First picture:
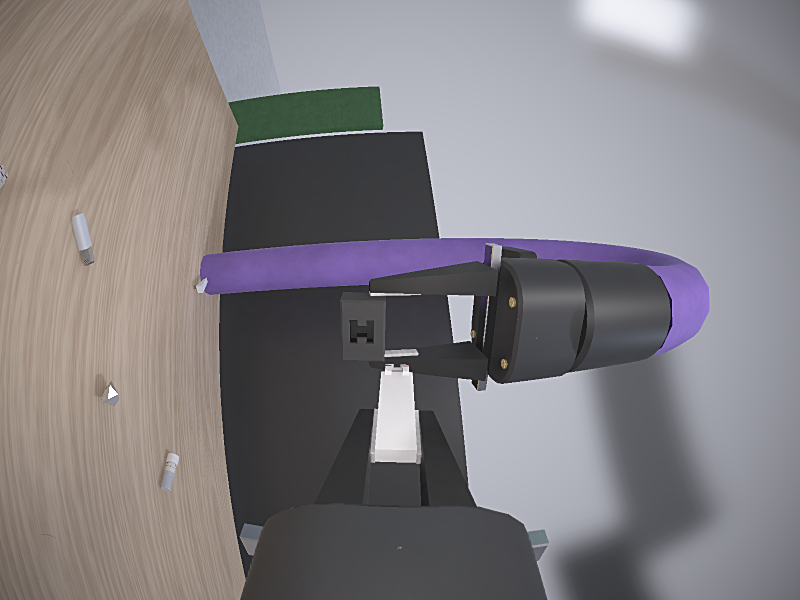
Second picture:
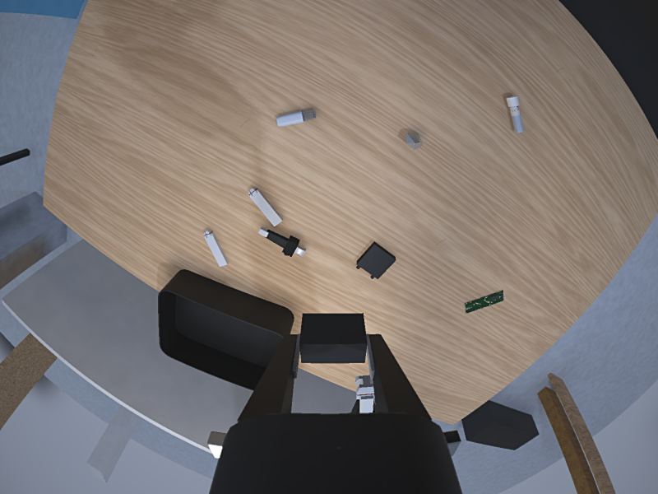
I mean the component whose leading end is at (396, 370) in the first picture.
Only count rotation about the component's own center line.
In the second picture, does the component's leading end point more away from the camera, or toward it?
toward
